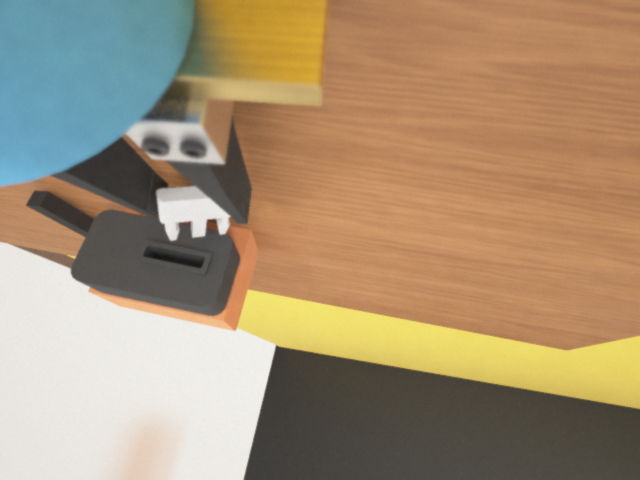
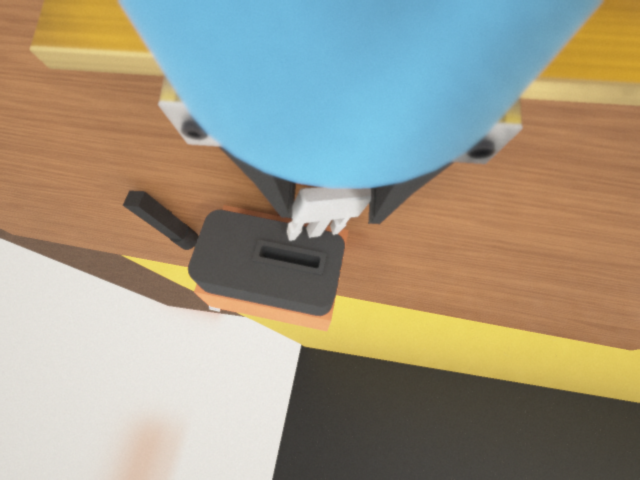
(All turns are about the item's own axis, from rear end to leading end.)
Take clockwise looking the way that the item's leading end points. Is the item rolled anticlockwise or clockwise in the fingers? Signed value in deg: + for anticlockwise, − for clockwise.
22
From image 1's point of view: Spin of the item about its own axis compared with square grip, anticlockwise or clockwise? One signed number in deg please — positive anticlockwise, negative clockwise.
22
